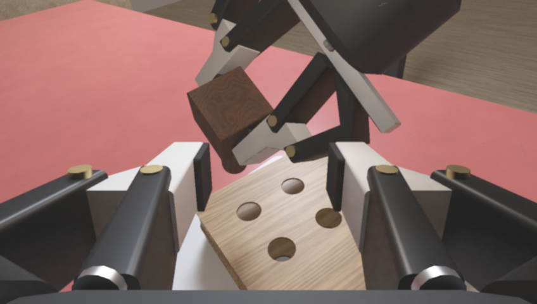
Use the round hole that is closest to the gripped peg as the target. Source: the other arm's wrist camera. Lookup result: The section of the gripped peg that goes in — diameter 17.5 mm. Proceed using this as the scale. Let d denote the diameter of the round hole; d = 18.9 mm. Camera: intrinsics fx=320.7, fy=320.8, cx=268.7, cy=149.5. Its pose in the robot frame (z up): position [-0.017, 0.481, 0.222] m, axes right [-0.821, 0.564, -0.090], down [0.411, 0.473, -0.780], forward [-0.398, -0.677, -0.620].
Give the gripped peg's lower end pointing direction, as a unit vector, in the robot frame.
[-0.14, -0.48, -0.86]
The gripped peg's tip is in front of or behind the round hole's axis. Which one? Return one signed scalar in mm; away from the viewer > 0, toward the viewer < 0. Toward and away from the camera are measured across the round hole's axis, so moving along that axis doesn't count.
9
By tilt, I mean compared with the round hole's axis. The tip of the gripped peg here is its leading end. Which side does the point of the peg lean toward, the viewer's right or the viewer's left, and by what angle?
The viewer's left, 3°
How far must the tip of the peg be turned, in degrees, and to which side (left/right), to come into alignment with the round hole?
3 degrees, right
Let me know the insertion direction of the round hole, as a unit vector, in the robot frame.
[0.00, 0.00, -1.00]
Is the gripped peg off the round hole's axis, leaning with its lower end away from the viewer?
Yes
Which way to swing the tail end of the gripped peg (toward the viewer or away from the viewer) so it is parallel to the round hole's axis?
Away
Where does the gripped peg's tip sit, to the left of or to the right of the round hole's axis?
Left
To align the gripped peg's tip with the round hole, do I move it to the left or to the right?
Right
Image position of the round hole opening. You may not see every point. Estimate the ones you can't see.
(249,211)
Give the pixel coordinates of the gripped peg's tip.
(234,163)
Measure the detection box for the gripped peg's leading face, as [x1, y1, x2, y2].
[224, 154, 244, 172]
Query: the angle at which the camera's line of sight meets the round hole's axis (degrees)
42 degrees
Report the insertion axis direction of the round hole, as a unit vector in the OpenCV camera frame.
[0.09, 0.78, 0.62]
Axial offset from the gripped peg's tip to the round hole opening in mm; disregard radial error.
41 mm
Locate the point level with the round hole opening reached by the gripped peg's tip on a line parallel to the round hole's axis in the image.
(243,203)
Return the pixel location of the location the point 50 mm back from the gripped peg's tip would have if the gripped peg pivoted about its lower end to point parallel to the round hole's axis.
(221,99)
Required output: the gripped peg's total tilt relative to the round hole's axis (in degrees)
30 degrees
